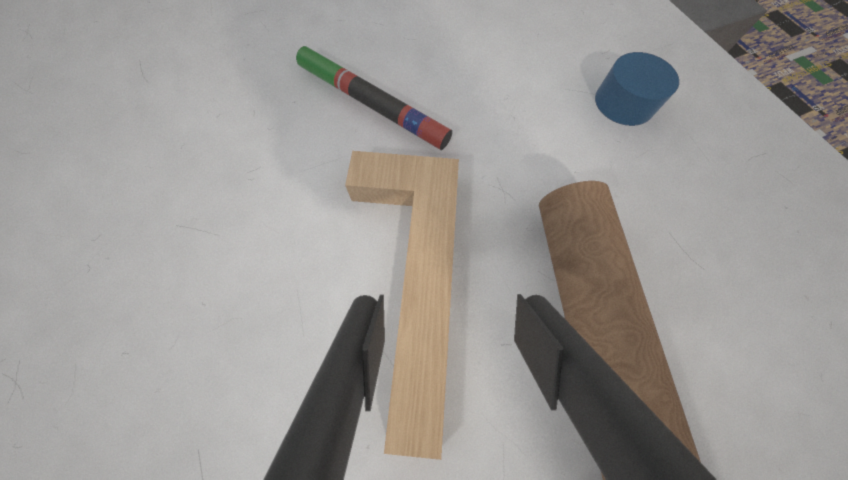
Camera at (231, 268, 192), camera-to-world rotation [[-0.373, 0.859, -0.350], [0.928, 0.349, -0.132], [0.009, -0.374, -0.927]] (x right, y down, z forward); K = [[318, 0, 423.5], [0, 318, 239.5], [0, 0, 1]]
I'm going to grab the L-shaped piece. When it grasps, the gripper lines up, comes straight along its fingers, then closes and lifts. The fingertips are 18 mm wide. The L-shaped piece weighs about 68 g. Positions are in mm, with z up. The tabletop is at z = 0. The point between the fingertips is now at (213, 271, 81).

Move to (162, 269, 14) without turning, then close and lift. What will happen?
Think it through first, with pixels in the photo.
Open fingertips: (429, 253) and (504, 253)
Their height above the table: 14 mm
Way in: a finger hits the L-shaped piece at (429, 274).
Answer: A finger hits the L-shaped piece on the way in.
